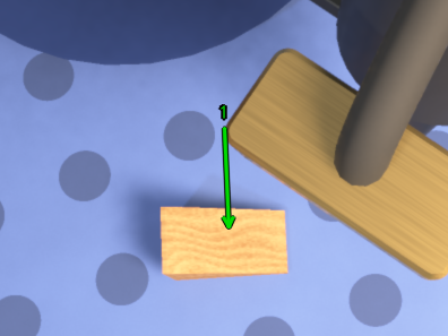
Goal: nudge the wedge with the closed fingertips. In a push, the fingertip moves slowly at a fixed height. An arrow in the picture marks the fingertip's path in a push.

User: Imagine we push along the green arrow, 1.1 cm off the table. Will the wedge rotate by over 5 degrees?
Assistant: Yes
